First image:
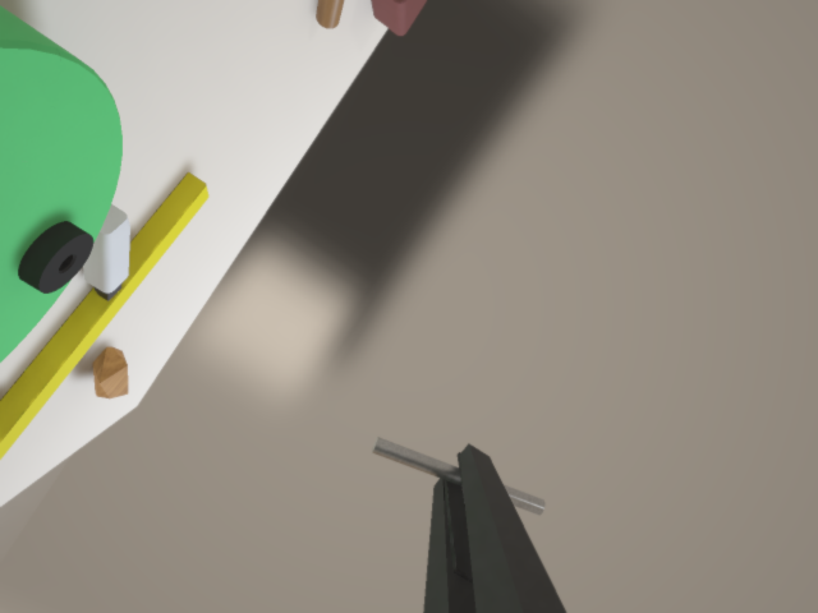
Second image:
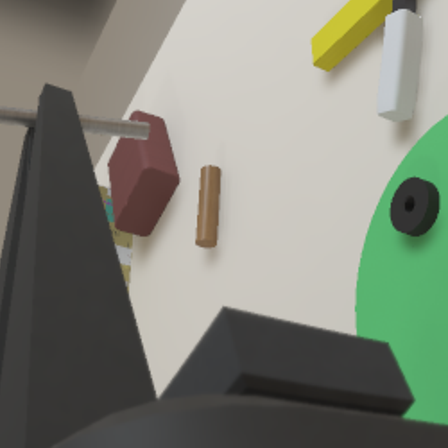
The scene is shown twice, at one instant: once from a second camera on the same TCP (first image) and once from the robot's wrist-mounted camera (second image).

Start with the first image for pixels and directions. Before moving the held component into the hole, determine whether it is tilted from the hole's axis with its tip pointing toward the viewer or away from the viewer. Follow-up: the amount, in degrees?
Away, 6°
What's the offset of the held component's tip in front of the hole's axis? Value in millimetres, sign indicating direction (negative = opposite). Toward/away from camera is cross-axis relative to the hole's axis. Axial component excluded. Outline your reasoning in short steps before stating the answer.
The first image: tip at [374, 444], hole at [67, 263]
The second image: tip at [147, 131], hole at [408, 204]
Let g be the gap along the axis, d the offset away from the first image's camera, and s the offset downward in the first image
s ≈ -1.6 mm
In the first image it looks 80.7 mm out along the axis: 0.94 g + 0.35 d = 80.7
In the second image it looks 3.5 mm across the axis (down is positive): -0.79 d - 0.61 s = 3.5
Solving: g = 87.0 mm, d = -3.2 mm
So: 3.2
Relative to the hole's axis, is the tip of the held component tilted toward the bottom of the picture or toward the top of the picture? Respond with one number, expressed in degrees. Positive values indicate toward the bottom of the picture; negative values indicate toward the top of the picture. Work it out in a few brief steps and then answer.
Tip at [374, 444]
30 mm back along its center line: [479, 484]
If it were straight, that would be at [467, 501]
The difference has a component of 21.1 px toward the top of the picture
At about 3.84 px/mm, that's 21.1 / 3.84 = 5.5 mm
Its tail end leans asin(5.5 / 30) = 11° that way, so its tip points toward the bottom of the picture
So: 11
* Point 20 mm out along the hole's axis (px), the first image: [141, 309]
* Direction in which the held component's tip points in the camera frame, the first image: [-0.92, -0.37, -0.10]
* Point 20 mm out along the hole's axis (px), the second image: [360, 187]
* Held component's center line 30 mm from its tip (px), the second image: [27, 118]
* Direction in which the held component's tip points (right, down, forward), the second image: [0.99, 0.10, 0.10]
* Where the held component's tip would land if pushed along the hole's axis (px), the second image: [406, 216]
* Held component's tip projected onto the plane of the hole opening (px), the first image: [67, 255]
